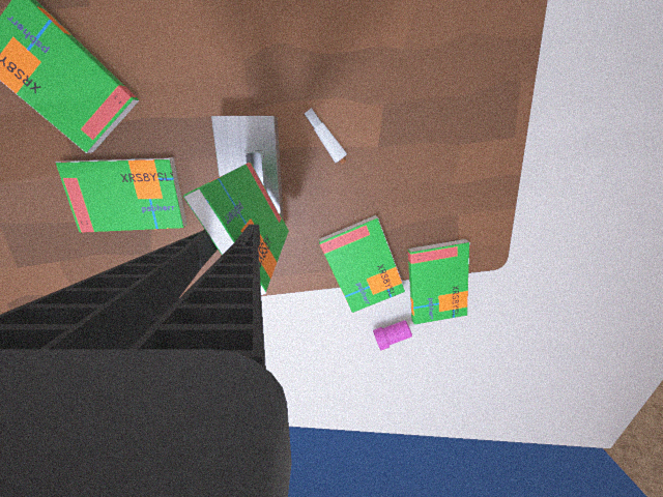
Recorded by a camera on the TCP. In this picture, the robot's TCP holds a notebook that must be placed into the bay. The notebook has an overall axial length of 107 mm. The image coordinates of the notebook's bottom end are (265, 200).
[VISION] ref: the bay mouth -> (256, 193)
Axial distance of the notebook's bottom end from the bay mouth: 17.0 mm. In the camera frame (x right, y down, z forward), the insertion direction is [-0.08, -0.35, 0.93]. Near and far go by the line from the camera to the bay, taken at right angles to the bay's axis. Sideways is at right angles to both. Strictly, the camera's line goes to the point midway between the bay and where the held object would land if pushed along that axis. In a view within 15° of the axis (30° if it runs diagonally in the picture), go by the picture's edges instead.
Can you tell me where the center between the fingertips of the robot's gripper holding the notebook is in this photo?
(235, 234)

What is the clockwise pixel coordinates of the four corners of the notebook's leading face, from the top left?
(239, 167), (250, 161), (288, 231), (279, 235)

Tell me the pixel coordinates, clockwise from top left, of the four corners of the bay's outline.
(245, 153), (260, 152), (267, 229), (252, 229)

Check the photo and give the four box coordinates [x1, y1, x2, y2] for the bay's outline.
[245, 152, 267, 229]

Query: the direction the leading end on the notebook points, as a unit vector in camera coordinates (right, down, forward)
[0.00, -0.36, 0.93]

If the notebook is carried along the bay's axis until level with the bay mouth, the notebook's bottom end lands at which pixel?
(267, 196)

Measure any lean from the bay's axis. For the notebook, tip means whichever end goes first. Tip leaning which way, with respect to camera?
Toward the camera.

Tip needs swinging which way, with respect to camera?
Away from the camera.

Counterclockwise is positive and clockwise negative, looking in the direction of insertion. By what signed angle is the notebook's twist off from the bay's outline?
+25°

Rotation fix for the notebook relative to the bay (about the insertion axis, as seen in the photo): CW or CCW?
CW

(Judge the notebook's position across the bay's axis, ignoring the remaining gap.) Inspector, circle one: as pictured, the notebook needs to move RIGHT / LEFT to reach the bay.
Left

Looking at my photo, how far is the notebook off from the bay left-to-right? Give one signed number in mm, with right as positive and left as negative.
+10.3 mm

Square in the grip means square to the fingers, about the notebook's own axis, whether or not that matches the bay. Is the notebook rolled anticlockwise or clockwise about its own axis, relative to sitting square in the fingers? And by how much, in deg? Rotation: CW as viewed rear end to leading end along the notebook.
25 degrees anticlockwise

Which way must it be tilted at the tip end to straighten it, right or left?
left
